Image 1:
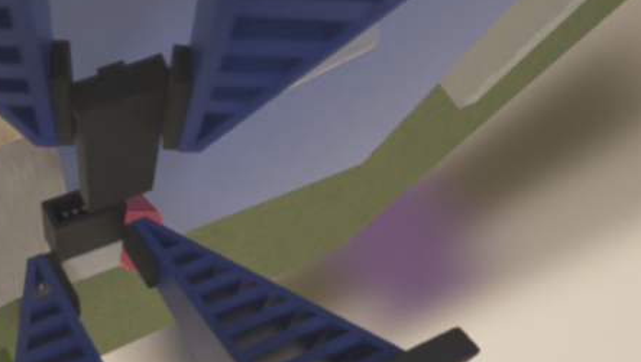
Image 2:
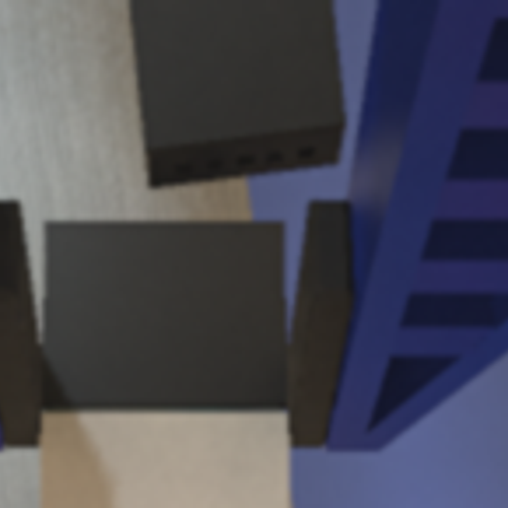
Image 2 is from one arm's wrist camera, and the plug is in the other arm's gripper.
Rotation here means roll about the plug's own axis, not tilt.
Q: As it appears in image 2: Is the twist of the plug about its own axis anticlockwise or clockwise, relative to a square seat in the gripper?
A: clockwise

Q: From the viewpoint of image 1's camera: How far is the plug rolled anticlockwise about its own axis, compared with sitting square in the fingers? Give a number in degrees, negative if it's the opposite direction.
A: 24

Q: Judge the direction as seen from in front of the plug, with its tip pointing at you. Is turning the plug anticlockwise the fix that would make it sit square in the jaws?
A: yes
